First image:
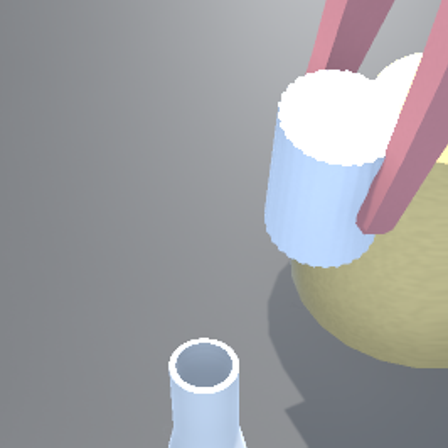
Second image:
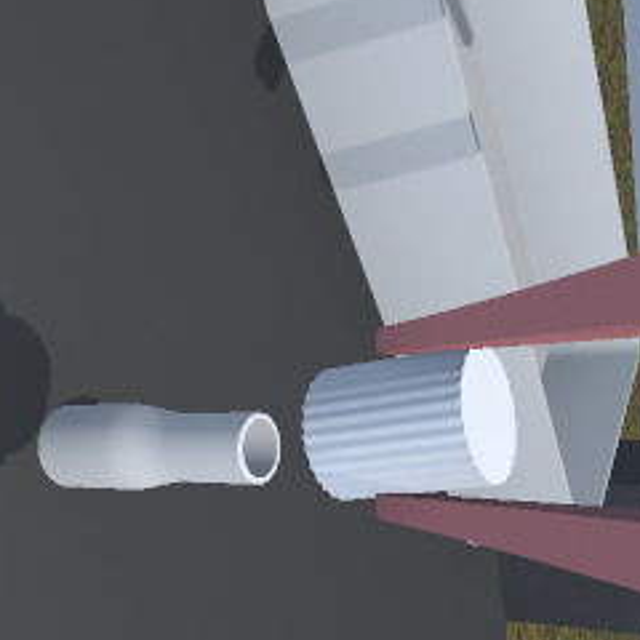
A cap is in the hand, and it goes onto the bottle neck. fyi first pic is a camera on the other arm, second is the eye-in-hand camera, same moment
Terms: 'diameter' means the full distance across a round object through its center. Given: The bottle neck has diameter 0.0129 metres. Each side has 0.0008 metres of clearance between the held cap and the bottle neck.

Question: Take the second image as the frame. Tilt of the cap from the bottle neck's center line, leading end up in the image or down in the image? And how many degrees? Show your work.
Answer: Leading end at (339, 434)
20 mm back along its center line: (467, 416)
If it were straight, that would be at (469, 434)
The difference has a component of 17.8 px up in the image
At about 7.51 px/mm, that's 17.8 / 7.51 = 2.4 mm
Its rear end leans asin(2.4 / 20) = 7° that way, so its leading end points down in the image
Final answer: Down, 7°
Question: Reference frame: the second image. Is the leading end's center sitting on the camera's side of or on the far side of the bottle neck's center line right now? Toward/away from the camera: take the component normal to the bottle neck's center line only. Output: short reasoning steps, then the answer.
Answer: The second image: leading end at (339, 434), bottle neck at (260, 448)
The first image: leading end at (320, 221), bottle neck at (204, 364)
Let g be the gap along the axis, d the offset away from the second image's camera, and s the offset downward in the second image
s ≈ -2.4 mm
In the second image it looks 11.1 mm out along the axis: 0.82 g + 0.58 d + 0.01 s = 11.1
In the first image it looks 20.3 mm across the axis (right is positive): -0.92 d - 0.39 s = 20.3
Solving: g = 28.5 mm, d = -21.0 mm
Final answer: Camera's side
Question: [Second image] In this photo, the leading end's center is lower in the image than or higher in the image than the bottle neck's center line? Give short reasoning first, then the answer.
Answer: Leading end at (339, 434), bottle neck at (260, 448)
Gap along the axis ≈ 28.6 mm
Pushed straight on, it lands at (182, 433)
Its miss has a component of 14.1 px up in the image
Scale that way ≈ 5.95 px/mm
Offset = 14.1 / 5.95 = 2.4 mm
Final answer: Higher
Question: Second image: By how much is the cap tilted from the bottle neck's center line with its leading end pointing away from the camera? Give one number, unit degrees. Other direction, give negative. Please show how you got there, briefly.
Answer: Leading end at (339, 434)
20 mm back along its center line: (467, 416)
If it were straight, that would be at (469, 434)
The difference has a component of 1.2 px towards the camera
At about 2.85 px/mm, that's 1.2 / 2.85 = 0.4 mm
Its rear end leans asin(0.4 / 20) = 1° that way, so its leading end points away from the camera
Final answer: 1
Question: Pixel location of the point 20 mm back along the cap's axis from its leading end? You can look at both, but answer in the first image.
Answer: (337, 133)
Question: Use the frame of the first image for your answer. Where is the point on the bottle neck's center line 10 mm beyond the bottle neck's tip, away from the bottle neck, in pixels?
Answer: (202, 327)
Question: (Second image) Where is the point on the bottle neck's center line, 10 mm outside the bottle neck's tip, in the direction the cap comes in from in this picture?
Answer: (308, 449)
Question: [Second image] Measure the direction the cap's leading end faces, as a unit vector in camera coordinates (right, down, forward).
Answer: [-0.88, 0.12, 0.46]
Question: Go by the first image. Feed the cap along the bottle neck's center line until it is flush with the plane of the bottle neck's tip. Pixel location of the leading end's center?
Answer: (311, 336)
